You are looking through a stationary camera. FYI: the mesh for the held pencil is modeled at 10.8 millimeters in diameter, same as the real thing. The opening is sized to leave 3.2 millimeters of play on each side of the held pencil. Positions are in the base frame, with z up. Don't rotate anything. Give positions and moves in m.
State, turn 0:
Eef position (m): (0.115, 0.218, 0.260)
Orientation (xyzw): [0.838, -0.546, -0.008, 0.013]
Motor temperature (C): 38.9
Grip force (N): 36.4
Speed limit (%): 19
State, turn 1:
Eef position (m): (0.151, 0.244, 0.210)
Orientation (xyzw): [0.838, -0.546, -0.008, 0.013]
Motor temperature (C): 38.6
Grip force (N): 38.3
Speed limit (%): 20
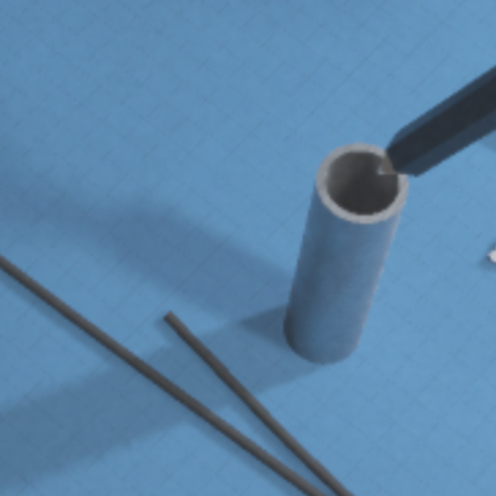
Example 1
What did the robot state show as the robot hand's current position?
(0.151, 0.244, 0.210)
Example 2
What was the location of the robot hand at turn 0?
(0.115, 0.218, 0.260)
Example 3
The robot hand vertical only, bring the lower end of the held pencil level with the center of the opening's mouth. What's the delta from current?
(0.000, 0.000, -0.011)
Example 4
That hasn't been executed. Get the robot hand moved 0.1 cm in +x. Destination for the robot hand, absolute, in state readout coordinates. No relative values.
(0.152, 0.244, 0.210)
